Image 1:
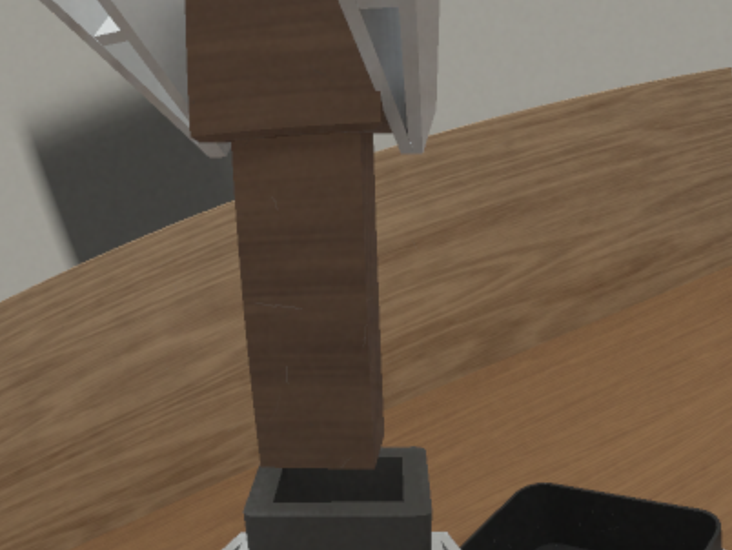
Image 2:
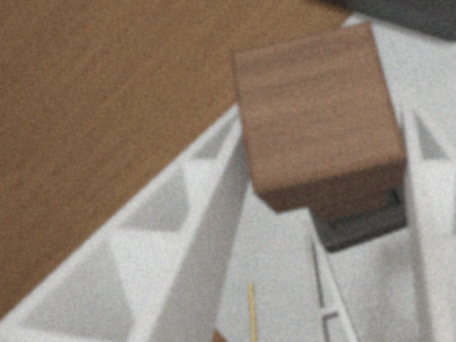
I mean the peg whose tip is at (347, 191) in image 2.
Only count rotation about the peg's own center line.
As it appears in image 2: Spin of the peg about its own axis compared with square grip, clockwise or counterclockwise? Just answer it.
counterclockwise
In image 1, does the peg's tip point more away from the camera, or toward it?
away
